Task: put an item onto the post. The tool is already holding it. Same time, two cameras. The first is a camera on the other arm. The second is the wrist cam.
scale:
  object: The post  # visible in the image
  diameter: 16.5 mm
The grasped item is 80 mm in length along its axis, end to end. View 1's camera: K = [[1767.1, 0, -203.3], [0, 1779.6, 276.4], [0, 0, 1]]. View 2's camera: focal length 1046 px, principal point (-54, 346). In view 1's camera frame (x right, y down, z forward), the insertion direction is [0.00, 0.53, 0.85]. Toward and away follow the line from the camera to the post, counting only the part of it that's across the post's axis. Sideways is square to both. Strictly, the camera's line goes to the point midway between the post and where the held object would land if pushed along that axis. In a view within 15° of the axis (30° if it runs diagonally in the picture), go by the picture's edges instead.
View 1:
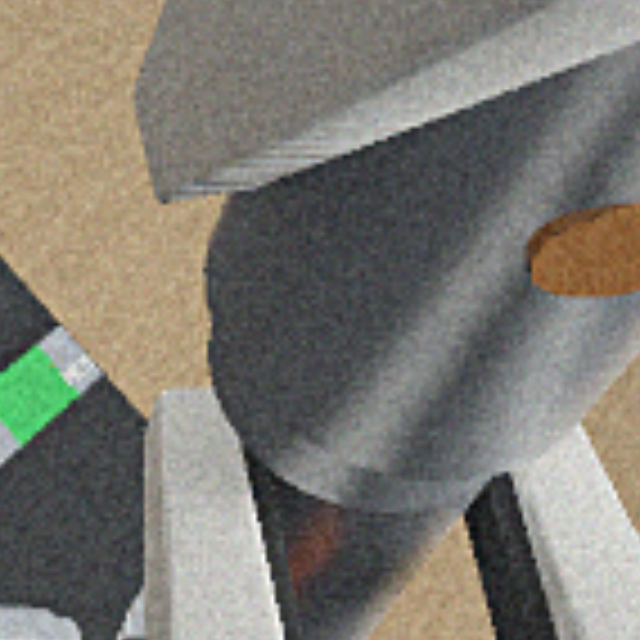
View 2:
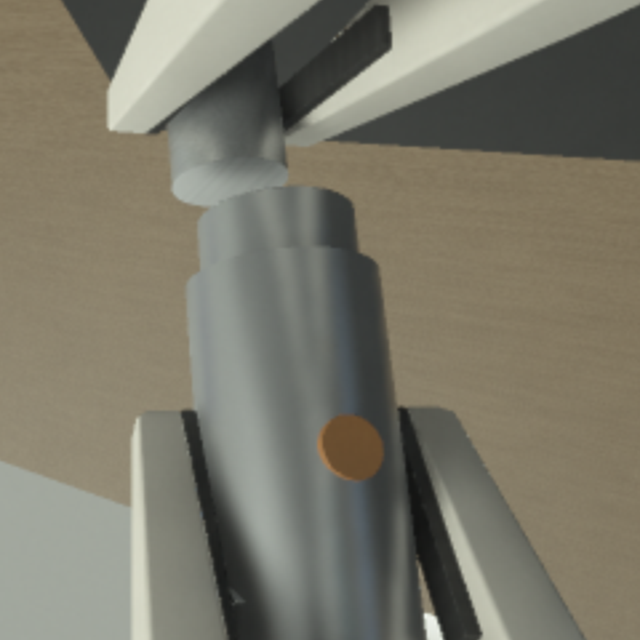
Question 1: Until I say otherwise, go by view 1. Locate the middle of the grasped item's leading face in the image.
(360, 371)
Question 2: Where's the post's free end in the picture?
(407, 389)
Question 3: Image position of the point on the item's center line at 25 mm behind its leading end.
(483, 164)
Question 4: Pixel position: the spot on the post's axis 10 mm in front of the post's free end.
(449, 320)
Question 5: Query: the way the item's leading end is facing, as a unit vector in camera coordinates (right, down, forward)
[-0.01, 0.53, 0.85]
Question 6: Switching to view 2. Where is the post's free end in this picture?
(229, 182)
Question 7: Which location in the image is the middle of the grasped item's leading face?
(273, 217)
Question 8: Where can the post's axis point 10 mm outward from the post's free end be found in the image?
(236, 246)
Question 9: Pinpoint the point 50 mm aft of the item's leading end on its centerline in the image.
(308, 572)
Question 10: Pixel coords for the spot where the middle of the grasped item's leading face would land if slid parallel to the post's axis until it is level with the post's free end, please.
(269, 179)
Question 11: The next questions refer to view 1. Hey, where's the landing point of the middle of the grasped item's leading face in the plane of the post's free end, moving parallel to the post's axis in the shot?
(338, 411)
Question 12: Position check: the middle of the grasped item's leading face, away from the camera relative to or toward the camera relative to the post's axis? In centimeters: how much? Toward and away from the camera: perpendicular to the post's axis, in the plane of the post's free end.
toward, 0.46 cm
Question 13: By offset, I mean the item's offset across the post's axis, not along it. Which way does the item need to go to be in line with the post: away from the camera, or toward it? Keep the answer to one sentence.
It needs to go away from the camera.
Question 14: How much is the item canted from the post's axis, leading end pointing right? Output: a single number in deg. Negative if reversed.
-1
